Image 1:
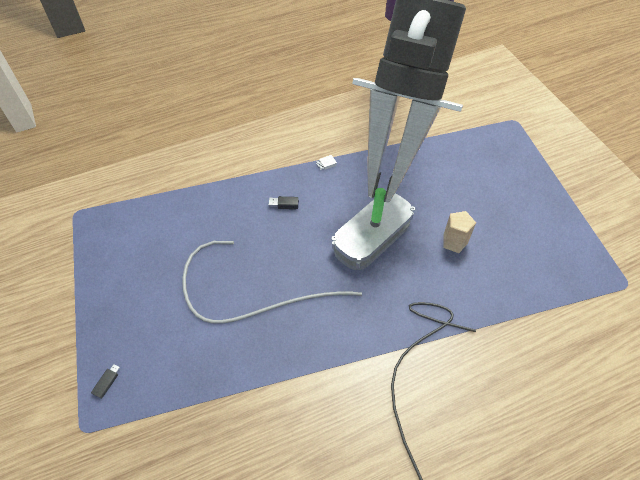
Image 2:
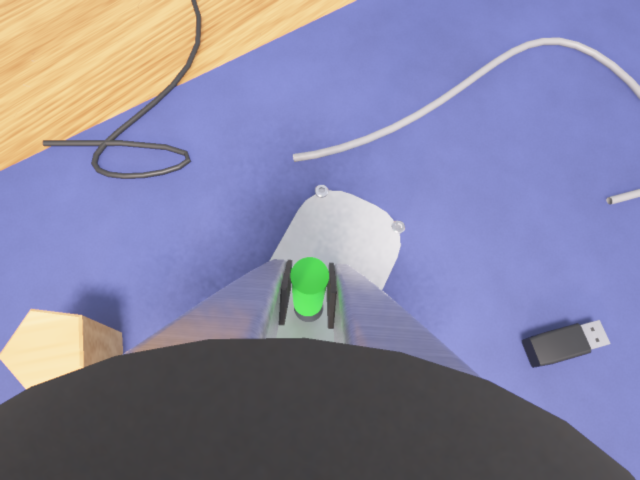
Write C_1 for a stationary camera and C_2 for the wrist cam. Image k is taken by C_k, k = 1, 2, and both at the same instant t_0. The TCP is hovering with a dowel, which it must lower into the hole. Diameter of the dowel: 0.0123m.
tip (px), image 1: [376, 219]
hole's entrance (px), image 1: [375, 223]
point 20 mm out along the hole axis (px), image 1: [376, 213]
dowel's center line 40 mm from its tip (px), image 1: [379, 197]
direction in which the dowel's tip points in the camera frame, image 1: [-0.02, 0.60, 0.80]
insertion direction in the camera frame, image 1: [0.00, 0.56, 0.83]
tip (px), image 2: [307, 301]
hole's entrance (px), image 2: [308, 307]
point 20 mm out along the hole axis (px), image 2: [309, 297]
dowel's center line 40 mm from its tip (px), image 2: [309, 281]
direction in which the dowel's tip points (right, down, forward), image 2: [-0.04, 0.29, 0.96]
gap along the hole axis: 9.2 mm
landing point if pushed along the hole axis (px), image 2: [307, 305]
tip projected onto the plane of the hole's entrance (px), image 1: [375, 223]

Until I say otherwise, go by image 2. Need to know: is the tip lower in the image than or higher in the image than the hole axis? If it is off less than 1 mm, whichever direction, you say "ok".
ok

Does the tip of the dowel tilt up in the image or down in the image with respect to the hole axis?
up

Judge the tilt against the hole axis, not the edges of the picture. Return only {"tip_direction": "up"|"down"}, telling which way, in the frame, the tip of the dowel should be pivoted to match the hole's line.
{"tip_direction": "down"}

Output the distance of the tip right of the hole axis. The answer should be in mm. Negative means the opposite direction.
-0.5
